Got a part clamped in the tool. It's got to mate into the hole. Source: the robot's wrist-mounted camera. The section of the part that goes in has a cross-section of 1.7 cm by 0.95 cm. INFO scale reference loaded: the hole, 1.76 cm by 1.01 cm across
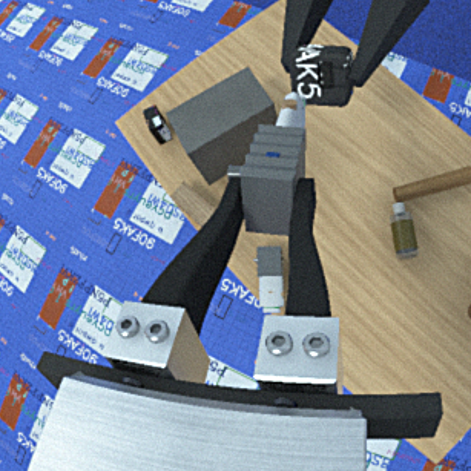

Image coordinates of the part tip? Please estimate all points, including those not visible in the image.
x=295, y=110
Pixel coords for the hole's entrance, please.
x=325, y=75
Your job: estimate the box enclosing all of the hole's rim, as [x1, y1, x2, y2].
[316, 61, 334, 89]
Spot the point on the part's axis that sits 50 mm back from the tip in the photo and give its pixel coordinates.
x=277, y=173
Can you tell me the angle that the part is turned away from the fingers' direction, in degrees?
0°
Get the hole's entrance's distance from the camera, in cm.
25.8 cm
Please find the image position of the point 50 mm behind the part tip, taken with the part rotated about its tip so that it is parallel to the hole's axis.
x=256, y=172
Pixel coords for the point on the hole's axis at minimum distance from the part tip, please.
x=296, y=123
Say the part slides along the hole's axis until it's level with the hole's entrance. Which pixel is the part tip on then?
x=325, y=64
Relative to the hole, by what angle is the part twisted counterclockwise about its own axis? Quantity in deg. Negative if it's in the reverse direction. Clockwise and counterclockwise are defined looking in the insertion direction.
-6
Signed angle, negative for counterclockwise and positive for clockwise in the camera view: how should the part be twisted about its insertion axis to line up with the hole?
-6°
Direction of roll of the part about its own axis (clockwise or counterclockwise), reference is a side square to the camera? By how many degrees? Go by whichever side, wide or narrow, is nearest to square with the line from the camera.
counterclockwise, 14°
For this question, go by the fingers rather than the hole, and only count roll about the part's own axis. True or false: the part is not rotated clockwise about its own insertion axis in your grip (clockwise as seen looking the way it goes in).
False
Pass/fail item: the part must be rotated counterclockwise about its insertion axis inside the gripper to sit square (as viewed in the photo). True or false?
True
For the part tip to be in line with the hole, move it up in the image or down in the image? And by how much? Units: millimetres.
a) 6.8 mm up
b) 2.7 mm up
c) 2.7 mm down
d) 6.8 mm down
d
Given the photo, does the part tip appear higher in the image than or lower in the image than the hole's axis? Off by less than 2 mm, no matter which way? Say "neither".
higher
